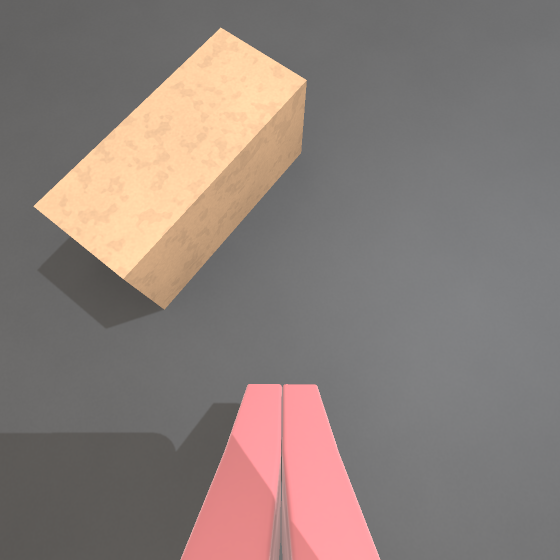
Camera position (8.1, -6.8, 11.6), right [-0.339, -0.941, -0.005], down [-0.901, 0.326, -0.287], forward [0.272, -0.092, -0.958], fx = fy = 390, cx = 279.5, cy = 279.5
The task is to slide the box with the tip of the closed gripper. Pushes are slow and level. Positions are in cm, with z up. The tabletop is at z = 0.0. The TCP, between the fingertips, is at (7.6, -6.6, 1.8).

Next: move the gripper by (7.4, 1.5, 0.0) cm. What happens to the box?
It slides, and turns clockwise by about 45° (seen from above).

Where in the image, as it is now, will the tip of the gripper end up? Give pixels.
(143, 184)

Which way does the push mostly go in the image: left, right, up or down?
up
